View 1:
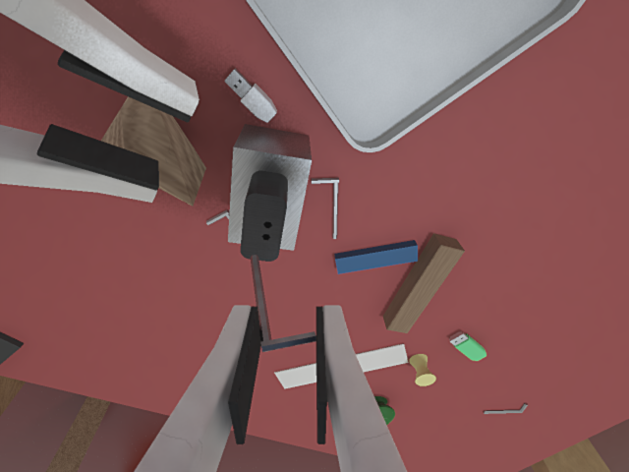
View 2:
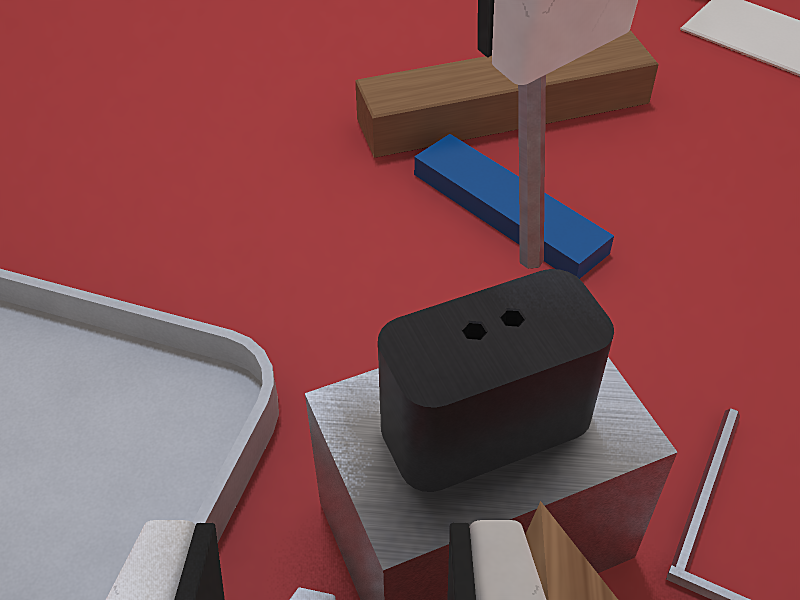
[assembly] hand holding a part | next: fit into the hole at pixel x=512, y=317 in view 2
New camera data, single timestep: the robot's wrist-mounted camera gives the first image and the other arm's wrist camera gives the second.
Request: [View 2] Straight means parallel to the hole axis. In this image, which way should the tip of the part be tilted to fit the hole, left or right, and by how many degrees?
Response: Left, 6 degrees

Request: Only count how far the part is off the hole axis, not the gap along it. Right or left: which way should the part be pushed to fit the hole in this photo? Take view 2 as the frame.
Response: It should be pushed to the left.

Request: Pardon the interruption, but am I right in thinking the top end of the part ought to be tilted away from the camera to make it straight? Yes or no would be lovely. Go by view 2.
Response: No

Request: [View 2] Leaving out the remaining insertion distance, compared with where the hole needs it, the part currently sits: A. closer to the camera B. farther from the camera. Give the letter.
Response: A

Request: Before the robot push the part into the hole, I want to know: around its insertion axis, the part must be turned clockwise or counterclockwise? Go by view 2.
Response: Clockwise
